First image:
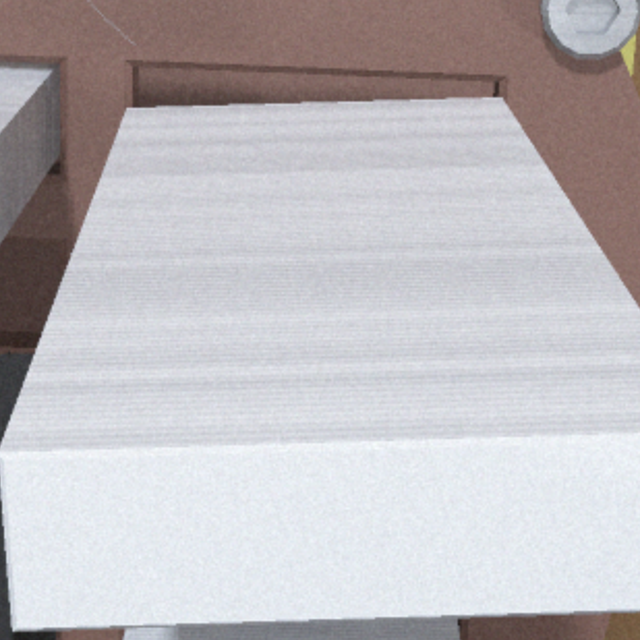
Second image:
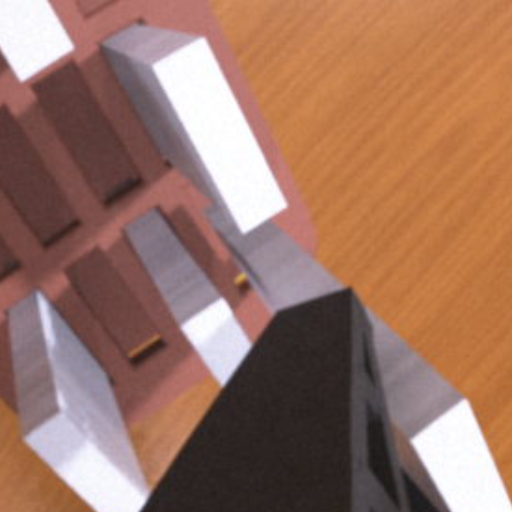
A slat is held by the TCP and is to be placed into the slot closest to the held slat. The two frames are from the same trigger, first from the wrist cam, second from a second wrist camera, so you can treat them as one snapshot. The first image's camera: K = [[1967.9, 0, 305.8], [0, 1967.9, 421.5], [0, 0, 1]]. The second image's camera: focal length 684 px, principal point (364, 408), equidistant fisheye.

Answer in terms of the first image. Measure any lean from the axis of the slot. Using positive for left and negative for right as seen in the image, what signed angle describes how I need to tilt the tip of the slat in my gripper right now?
-2°
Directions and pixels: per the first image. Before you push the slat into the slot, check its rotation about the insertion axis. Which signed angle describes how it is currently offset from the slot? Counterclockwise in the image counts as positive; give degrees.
+4°
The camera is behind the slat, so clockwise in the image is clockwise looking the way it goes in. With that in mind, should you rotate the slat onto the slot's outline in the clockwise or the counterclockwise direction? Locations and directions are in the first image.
Rotate it in the clockwise direction.
